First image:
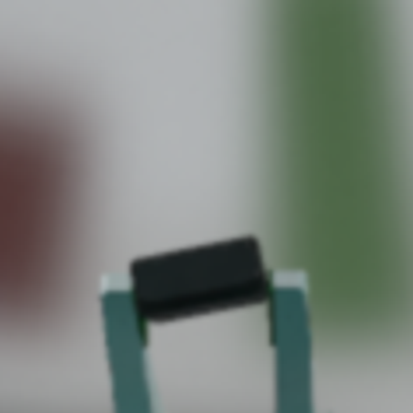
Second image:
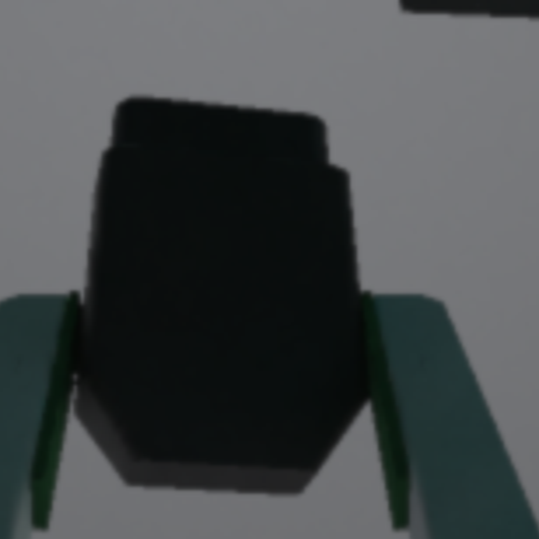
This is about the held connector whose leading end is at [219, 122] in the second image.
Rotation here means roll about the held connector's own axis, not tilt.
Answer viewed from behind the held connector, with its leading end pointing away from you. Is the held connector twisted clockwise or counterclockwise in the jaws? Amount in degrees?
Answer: clockwise, 11 degrees
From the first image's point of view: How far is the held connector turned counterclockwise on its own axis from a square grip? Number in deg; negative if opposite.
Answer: 11
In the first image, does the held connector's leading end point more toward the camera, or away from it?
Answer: toward
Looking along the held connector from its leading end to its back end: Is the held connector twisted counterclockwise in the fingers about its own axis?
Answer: yes
